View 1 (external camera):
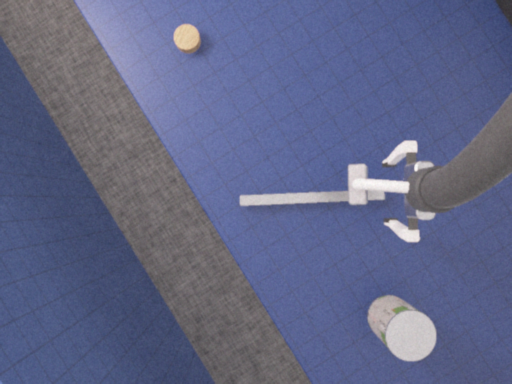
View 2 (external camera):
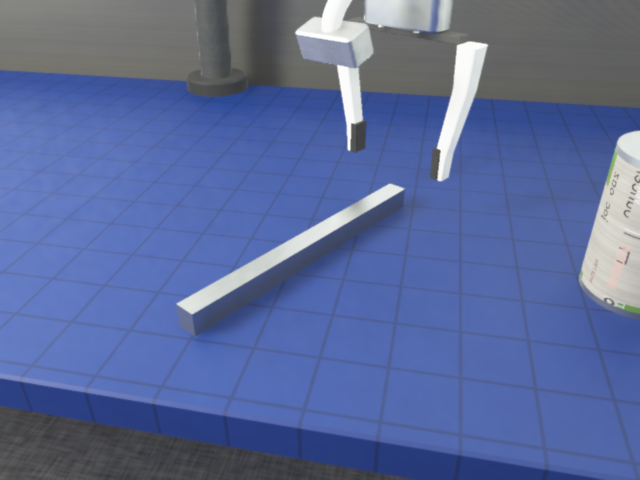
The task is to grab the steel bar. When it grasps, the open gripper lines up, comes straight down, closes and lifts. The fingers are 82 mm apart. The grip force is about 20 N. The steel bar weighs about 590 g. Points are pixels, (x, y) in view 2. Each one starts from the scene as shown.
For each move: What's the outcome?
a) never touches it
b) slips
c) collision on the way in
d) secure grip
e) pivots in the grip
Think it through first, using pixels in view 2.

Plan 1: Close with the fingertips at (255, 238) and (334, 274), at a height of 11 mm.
Way in: clear.
The fingers overlap it by 8 mm from their tips.
Width at the pads: 16 mm
Once gripped, the pads press on it head-on.
Weight: about 590 g
Center of mass: (309, 247), 19 mm horizontally from the middle of where it's gripped
The pads can hold that.
Answer: d

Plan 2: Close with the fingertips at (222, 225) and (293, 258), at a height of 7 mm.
Way in: a finger hits the steel bar at (305, 245).
Answer: c

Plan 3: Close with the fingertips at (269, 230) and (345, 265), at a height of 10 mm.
Way in: clear.
The fingers overlap it by 9 mm from their tips.
Width at the pads: 16 mm
Once gripped, the pads press on it head-on.
Weight: about 590 g
Center of mass: (309, 247), 2 mm horizontally from the middle of where it's gripped
The pads can hold that.
Answer: d

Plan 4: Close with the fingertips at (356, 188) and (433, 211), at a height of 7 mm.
Way in: clear.
The fingers overlap it by 12 mm from their tips.
Width at the pads: 17 mm
Once gripped, the pads press on it head-on.
Weight: about 590 g
Center of mass: (309, 247), 118 mm horizontally from the middle of where it's gripped
That's more twist than the pads can resist.
Answer: e

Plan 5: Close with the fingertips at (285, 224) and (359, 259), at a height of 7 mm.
Way in: clear.
The fingers overlap it by 11 mm from their tips.
Width at the pads: 16 mm
Once gripped, the pads press on it head-on.
Weight: about 590 g
Center of mass: (309, 247), 16 mm horizontally from the middle of where it's gripped
The pads can hold that.
Answer: d
